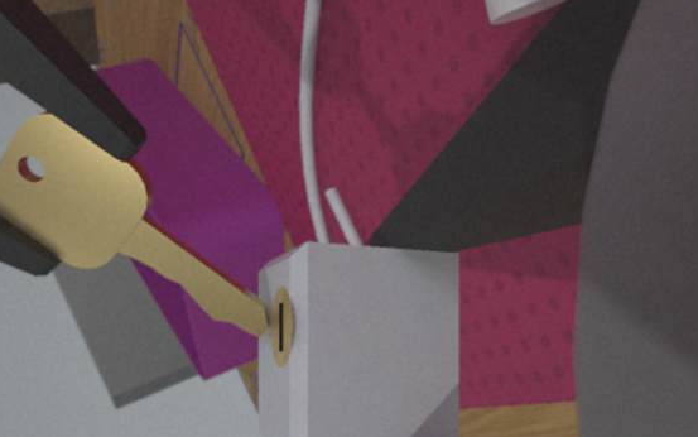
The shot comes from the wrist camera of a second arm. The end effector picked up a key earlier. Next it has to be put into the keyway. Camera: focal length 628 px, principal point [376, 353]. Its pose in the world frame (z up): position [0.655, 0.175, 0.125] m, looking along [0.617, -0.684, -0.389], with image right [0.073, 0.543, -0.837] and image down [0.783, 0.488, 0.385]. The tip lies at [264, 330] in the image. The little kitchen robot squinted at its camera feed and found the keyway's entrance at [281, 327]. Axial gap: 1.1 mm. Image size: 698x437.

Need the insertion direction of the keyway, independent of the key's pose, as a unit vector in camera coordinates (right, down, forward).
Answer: [0.91, 0.00, 0.41]

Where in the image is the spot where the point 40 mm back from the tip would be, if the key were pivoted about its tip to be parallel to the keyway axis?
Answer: [12, 326]

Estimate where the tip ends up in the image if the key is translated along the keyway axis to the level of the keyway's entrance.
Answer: [270, 330]

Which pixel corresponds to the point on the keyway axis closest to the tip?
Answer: [275, 327]

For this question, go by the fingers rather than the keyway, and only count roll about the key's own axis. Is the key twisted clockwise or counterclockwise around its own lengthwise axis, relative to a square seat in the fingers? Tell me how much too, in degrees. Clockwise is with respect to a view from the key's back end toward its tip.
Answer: Clockwise, 2°

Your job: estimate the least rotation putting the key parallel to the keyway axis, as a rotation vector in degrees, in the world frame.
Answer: [-18, 30, 1]

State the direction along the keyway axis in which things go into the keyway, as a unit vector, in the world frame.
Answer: [0.32, 0.22, -0.92]

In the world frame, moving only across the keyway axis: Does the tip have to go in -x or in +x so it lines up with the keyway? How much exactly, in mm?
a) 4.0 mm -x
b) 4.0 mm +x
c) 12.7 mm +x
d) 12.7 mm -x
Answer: a

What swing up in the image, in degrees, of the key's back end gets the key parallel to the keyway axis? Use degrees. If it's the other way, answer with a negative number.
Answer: -34

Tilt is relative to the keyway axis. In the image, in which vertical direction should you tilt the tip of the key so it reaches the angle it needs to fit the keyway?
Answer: Up

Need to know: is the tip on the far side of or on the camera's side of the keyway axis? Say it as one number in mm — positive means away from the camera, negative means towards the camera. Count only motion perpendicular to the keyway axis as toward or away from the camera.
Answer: 7.0

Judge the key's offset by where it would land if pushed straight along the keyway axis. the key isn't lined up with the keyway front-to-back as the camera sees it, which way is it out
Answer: back, away from the camera

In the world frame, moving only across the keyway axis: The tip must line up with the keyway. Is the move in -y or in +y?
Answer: +y

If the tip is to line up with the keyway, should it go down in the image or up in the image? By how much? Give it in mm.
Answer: Up, 0.6 mm

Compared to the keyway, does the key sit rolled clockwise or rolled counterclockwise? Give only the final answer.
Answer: Clockwise

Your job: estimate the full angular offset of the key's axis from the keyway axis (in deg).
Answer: 34°
